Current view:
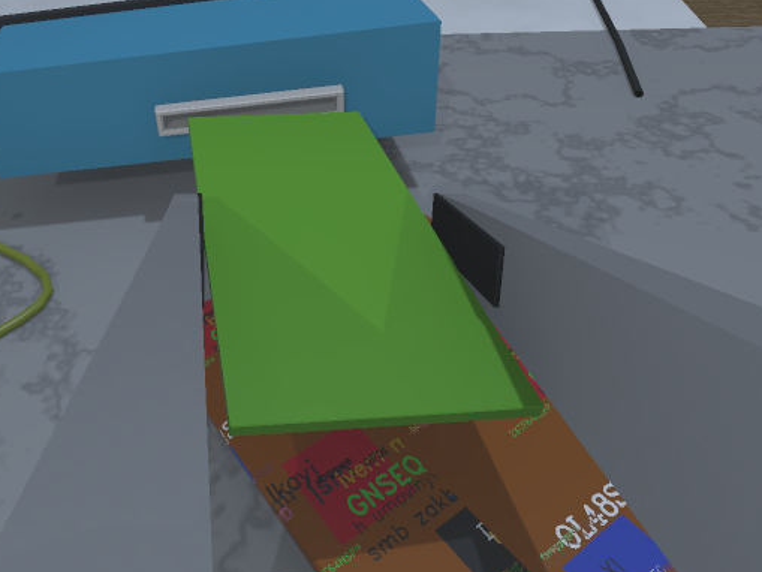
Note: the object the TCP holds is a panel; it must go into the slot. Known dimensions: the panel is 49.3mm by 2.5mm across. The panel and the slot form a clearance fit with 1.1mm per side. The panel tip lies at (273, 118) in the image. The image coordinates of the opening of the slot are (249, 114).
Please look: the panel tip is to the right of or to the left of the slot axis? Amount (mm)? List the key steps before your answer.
Tip at (273, 118), slot at (249, 114)
Gap along the axis ≈ 5.3 mm
Pushed straight in, it lands at (271, 109)
Its miss has a component of 22.5 px right
Scale that way ≈ 3.41 px/mm
Offset = 22.5 / 3.41 = 6.6 mm
So: Right, 6.6 mm
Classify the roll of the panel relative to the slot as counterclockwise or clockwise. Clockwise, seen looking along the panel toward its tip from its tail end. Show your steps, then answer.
Across its tip, its midline runs from (188, 120) to (358, 115)
Matched to the slot, that would run from (188, 130) to (358, 105)
So it's rolled about 7° clockwise
So: Clockwise
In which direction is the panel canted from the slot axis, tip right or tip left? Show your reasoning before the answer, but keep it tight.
Tip at (273, 118)
50 mm back along its center line: (314, 225)
If it were straight, that would be at (298, 226)
The difference has a component of 16.0 px right
At about 4.6 px/mm, that's 16.0 / 4.6 = 3.5 mm
Its tail end leans asin(3.5 / 50) = 4° that way, so its tip points left
So: Left
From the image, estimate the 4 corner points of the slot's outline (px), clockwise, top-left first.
(162, 117), (337, 98), (337, 112), (164, 130)
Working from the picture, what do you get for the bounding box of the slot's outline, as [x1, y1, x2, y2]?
[162, 98, 337, 130]
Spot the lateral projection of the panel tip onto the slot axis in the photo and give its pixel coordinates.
(251, 123)
